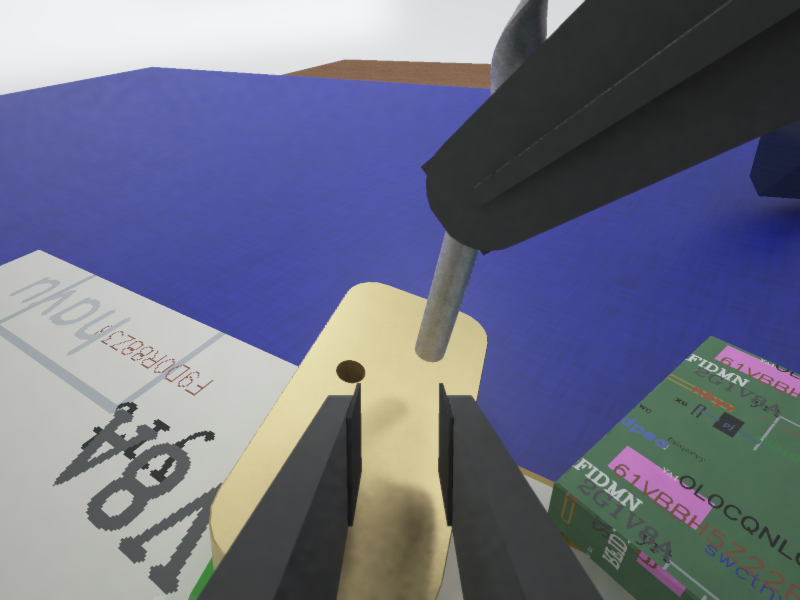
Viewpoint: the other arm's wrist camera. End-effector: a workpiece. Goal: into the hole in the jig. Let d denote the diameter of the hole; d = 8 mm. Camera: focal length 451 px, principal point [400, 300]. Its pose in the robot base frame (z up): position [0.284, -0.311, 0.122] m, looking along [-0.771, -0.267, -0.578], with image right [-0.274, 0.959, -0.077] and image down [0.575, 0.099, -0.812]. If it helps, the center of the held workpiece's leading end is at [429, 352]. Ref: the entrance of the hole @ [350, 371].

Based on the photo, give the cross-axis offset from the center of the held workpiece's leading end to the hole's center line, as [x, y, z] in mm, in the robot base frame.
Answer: [1.9, -16.8, 5.4]
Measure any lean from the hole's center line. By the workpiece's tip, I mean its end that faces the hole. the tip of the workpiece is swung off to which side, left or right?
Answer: right
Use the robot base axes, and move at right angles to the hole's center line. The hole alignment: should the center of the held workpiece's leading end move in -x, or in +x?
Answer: +x
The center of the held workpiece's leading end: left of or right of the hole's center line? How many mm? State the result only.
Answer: Right, 17.8 mm
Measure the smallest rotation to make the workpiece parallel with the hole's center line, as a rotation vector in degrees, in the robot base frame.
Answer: [-3, -2, 1]
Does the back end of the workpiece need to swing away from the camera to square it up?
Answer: Yes
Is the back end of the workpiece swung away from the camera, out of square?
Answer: No
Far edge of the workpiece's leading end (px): [431, 344]
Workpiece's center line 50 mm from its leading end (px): [486, 163]
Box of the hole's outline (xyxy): [336, 360, 365, 383]
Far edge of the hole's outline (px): [355, 360]
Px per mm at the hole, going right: 3.7
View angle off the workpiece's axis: 44°
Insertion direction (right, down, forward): [-0.22, 0.74, 0.63]
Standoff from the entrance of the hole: 15.1 mm
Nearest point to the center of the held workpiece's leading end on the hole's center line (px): [360, 332]
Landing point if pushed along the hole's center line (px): [414, 390]
